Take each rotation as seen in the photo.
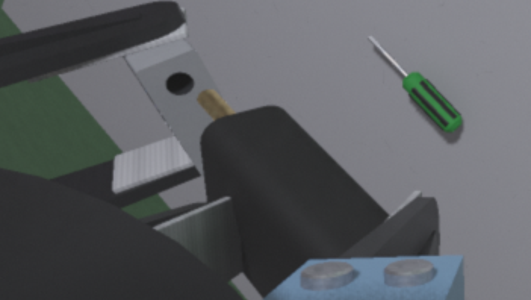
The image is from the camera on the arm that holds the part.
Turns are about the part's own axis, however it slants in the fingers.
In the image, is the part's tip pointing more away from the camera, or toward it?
away
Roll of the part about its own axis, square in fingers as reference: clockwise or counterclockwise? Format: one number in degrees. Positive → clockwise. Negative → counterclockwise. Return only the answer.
17
